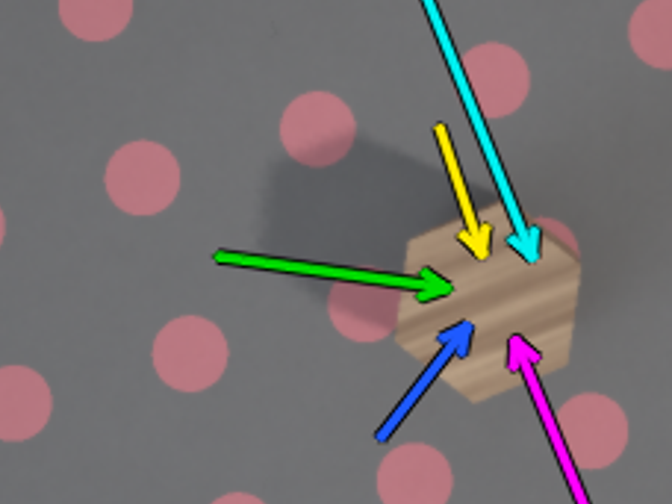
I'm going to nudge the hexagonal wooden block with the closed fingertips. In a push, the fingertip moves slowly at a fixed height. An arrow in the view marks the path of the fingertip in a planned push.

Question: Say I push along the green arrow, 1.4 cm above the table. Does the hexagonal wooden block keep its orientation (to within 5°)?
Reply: Yes
